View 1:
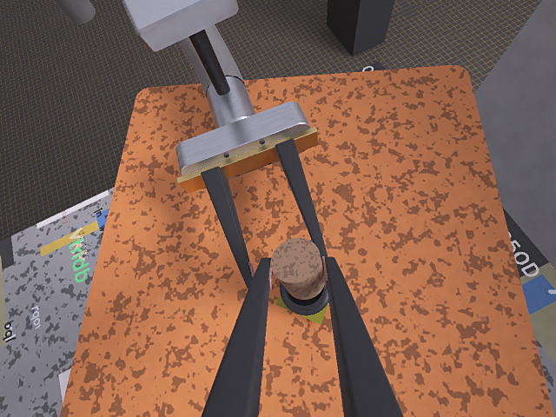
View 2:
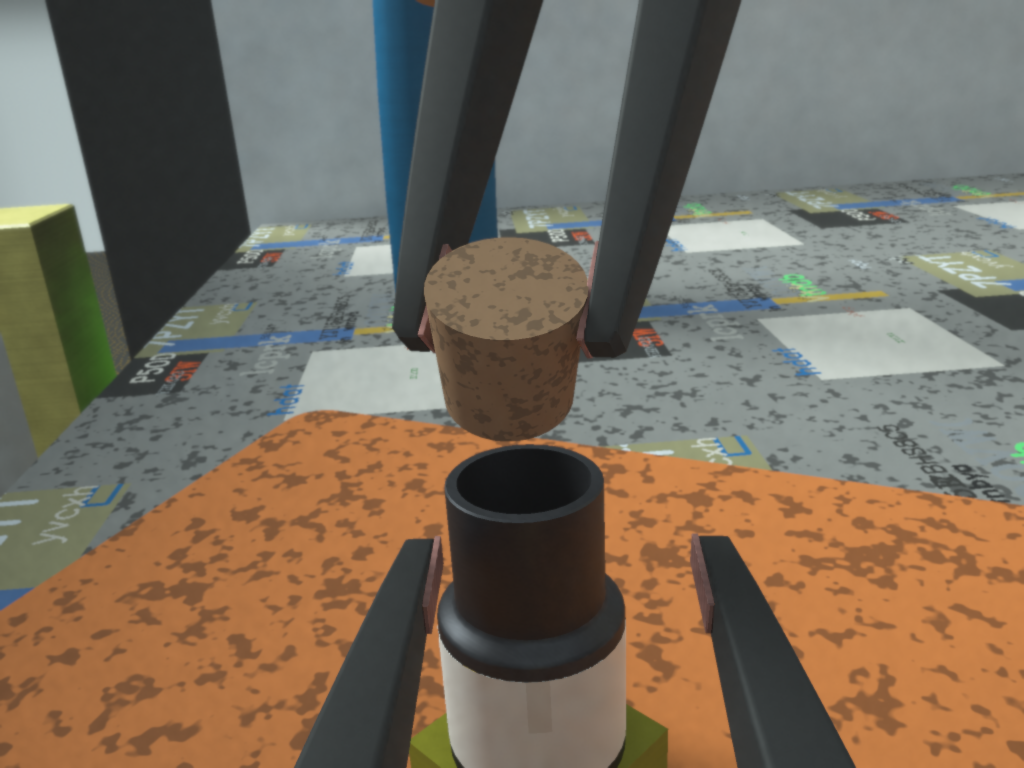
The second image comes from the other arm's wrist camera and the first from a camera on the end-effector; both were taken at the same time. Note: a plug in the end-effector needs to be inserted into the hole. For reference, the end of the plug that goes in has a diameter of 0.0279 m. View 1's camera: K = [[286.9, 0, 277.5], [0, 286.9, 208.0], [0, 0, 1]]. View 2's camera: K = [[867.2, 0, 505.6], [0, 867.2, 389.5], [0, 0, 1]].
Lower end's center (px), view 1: (305,280)
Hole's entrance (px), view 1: (303,284)
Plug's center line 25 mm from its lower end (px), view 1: (295,261)
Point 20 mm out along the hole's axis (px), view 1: (302,281)
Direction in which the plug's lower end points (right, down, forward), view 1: [0.28, 0.62, 0.73]
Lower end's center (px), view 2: (509,393)
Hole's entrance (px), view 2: (523,478)
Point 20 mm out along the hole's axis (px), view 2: (519,391)
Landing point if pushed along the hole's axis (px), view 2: (514,480)
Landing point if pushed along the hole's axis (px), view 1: (306,282)
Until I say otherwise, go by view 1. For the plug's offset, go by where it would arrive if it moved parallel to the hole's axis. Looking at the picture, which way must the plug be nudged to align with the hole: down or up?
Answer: Down
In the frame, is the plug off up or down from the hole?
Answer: up
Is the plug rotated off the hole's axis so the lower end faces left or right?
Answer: Right
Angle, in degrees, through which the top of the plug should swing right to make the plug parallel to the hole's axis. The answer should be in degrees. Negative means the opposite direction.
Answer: 10
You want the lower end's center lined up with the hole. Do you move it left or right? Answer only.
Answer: Left
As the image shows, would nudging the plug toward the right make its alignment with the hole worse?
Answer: Yes
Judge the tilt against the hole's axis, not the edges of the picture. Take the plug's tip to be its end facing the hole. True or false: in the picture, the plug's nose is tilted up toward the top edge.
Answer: False
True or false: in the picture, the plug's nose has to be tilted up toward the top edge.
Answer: True
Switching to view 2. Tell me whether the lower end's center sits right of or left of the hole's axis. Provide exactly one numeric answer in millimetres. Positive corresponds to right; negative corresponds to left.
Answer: -2
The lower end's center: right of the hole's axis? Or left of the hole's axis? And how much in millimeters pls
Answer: Left, 2 mm
